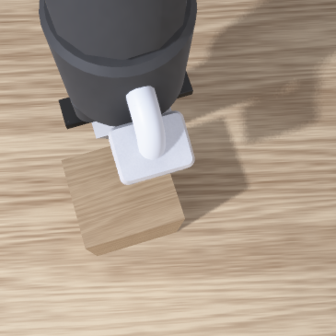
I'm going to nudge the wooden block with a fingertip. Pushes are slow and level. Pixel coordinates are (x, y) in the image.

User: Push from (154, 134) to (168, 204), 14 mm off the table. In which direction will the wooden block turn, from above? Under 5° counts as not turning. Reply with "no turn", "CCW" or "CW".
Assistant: CW
